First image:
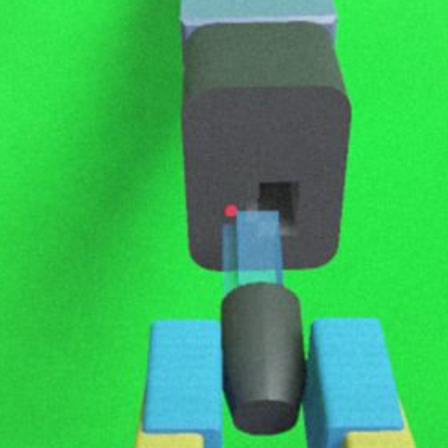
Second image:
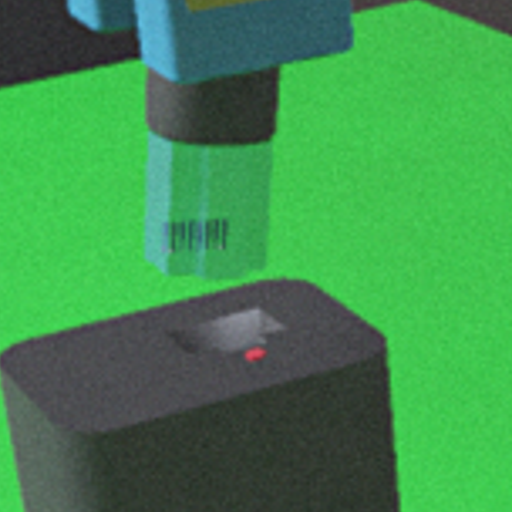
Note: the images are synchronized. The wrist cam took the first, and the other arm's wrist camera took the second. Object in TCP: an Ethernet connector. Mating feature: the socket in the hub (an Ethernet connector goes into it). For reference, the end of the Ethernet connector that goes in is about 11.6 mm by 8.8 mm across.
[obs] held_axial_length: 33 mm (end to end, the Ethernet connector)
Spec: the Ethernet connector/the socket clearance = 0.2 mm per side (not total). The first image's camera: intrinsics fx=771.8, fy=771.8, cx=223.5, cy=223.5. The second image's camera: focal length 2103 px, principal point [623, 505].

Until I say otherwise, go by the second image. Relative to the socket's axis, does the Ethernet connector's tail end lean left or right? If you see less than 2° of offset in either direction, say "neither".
Right

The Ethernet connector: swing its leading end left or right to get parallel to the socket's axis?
Right

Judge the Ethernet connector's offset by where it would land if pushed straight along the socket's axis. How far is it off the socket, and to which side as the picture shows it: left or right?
1 mm to the left

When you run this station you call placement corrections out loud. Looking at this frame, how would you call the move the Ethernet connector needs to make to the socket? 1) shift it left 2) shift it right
2

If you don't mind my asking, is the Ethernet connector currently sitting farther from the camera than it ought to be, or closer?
closer

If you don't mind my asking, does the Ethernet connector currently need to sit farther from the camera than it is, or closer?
farther

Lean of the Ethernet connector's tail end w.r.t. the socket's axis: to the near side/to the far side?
Far side
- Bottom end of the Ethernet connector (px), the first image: [256, 233]
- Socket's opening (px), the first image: [278, 209]
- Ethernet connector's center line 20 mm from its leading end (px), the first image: [261, 335]
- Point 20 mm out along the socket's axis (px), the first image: [287, 286]
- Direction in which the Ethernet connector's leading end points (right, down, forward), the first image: [-0.01, -0.74, 0.67]
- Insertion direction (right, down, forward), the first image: [-0.01, -0.62, 0.78]
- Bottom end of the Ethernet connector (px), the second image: [205, 264]
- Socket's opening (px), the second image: [224, 330]
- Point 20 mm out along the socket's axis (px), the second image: [204, 165]
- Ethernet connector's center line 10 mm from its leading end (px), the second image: [209, 176]
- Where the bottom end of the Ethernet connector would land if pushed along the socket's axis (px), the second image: [216, 350]
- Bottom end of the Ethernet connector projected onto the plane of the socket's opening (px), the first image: [253, 196]
